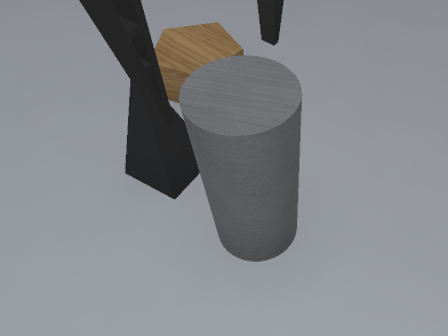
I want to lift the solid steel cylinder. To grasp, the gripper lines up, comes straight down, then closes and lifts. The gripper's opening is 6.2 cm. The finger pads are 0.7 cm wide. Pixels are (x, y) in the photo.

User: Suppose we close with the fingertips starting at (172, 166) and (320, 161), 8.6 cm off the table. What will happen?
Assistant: It slips out as the fingers close.
